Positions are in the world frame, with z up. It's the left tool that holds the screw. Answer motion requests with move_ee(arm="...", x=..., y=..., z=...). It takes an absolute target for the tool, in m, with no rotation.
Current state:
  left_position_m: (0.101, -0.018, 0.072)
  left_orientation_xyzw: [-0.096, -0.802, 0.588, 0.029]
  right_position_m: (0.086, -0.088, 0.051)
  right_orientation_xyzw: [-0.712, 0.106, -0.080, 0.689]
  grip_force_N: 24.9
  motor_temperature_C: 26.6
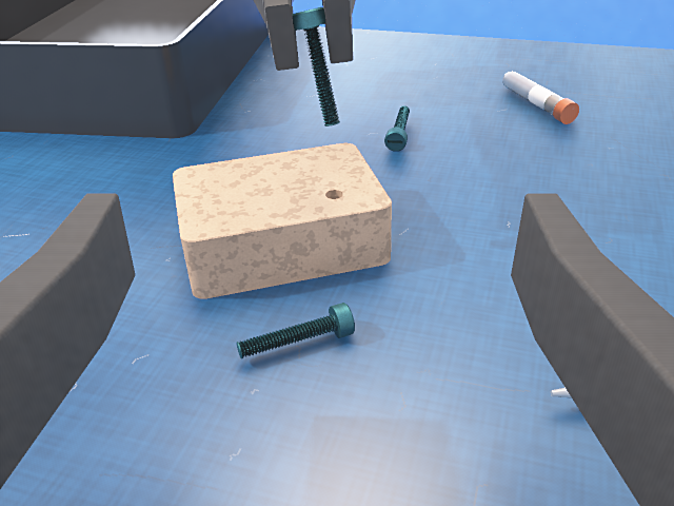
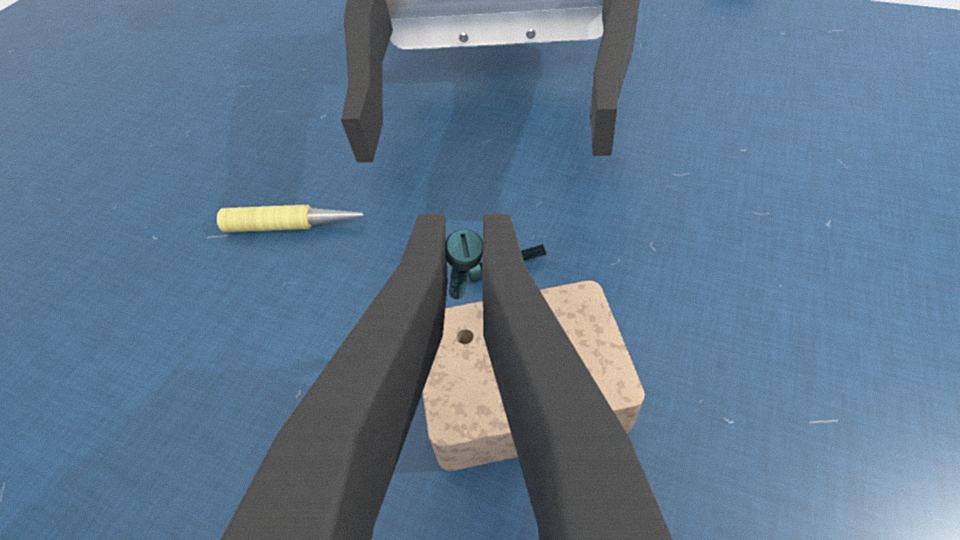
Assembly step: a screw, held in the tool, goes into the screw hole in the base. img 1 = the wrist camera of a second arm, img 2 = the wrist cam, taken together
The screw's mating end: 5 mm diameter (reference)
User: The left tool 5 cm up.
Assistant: move_ee(arm="left", x=0.101, y=-0.018, z=0.122)

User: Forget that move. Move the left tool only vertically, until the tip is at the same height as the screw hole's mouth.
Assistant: move_ee(arm="left", x=0.101, y=-0.018, z=0.047)
